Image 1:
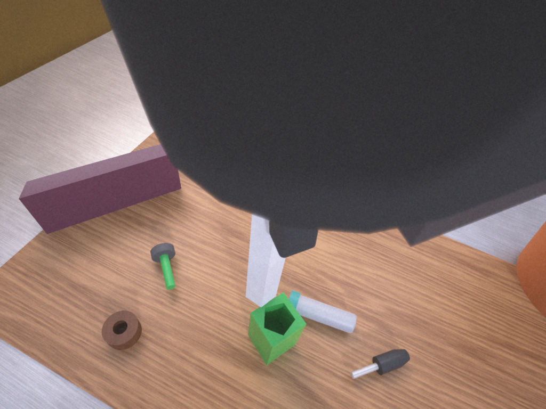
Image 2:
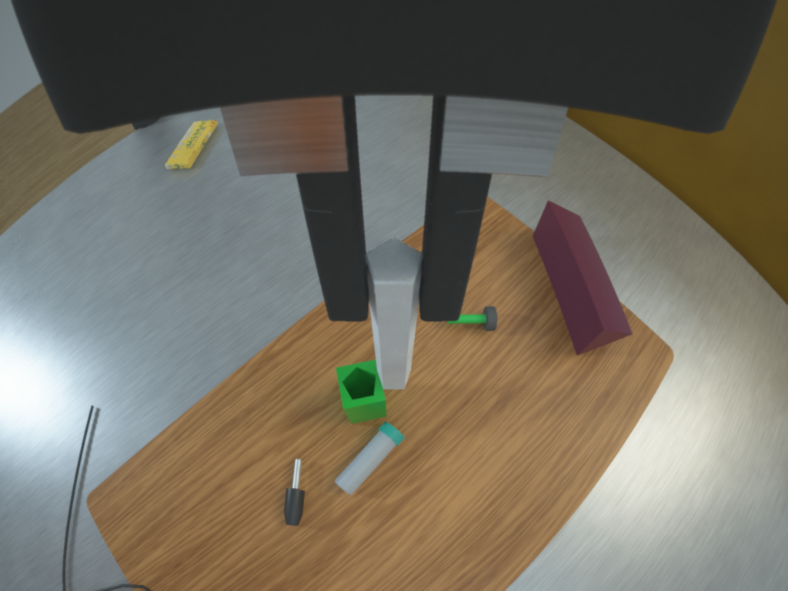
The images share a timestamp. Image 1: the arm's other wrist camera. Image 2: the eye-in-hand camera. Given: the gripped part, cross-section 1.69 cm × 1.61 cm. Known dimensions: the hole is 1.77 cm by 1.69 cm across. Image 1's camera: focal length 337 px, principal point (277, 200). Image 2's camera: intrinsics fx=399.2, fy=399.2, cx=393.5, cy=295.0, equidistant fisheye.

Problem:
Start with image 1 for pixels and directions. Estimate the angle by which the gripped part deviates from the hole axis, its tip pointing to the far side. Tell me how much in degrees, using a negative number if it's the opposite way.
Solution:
0.0
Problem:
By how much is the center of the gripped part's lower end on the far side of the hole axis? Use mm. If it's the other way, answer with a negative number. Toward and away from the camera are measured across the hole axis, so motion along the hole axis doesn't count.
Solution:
12
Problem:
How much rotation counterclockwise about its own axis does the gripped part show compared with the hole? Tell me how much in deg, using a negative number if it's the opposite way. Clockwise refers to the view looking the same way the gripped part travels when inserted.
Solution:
-12.9
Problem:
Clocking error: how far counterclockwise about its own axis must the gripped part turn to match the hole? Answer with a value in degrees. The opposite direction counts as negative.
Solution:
12.9
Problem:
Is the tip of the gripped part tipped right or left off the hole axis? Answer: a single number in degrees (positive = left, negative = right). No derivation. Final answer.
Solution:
0.0
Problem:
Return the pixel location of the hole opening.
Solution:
(278, 318)
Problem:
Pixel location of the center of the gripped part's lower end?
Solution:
(260, 292)
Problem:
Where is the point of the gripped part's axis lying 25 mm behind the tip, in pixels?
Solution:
(263, 272)
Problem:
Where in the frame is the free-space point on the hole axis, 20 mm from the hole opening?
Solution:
(282, 304)
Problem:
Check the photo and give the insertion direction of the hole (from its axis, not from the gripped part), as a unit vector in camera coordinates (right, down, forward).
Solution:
[-0.10, 0.62, 0.78]
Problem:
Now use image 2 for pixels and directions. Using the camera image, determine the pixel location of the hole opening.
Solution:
(360, 383)
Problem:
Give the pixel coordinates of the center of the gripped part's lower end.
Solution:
(393, 376)
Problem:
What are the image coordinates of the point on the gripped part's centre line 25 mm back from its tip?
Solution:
(393, 359)
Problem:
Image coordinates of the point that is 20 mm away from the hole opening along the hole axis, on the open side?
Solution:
(356, 371)
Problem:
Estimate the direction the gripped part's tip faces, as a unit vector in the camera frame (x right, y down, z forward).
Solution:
[0.00, 0.49, 0.87]
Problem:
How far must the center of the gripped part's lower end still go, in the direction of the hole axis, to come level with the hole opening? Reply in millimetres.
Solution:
0 mm
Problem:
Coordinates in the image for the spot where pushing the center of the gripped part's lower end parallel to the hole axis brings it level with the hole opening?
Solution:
(393, 376)
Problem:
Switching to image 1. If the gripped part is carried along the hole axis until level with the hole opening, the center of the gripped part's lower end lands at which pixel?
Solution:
(260, 292)
